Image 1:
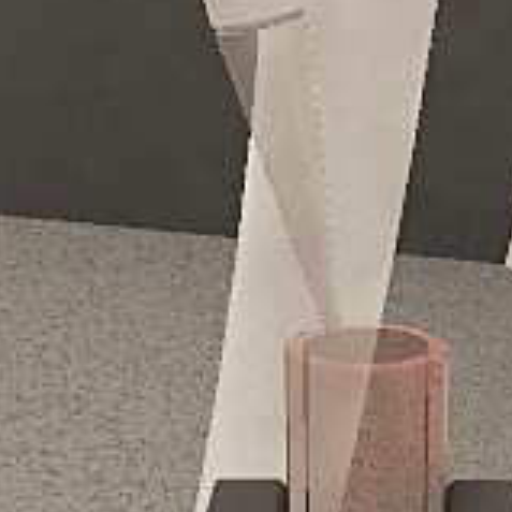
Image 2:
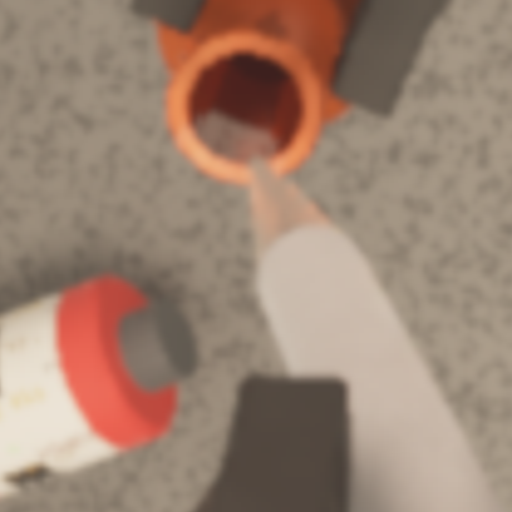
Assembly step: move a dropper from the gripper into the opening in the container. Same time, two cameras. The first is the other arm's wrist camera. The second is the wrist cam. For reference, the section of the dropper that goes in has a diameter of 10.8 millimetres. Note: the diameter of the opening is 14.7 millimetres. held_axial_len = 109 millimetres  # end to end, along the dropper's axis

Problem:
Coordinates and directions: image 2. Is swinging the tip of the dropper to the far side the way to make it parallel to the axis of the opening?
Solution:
no
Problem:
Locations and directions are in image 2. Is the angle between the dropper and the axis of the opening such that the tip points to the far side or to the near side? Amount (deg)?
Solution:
far side, 4 degrees
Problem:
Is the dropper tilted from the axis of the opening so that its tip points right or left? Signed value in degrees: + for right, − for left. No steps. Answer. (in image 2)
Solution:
-13
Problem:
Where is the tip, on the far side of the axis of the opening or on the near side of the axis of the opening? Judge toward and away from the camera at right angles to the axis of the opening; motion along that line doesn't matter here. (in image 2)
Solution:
far side
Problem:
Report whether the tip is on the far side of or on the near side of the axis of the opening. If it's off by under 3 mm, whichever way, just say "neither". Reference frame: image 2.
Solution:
far side
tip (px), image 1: (333, 327)
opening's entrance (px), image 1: (366, 345)
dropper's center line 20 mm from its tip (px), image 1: (297, 172)
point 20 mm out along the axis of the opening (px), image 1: (367, 177)
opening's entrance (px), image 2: (244, 108)
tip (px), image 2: (257, 164)
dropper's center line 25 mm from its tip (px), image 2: (290, 233)
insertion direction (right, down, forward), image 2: [0.04, -0.27, 0.96]
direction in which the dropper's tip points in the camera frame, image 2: [-0.19, -0.26, 0.95]
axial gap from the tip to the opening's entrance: 0.4 mm
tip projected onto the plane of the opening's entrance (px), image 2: (258, 163)
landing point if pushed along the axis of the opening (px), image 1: (333, 331)
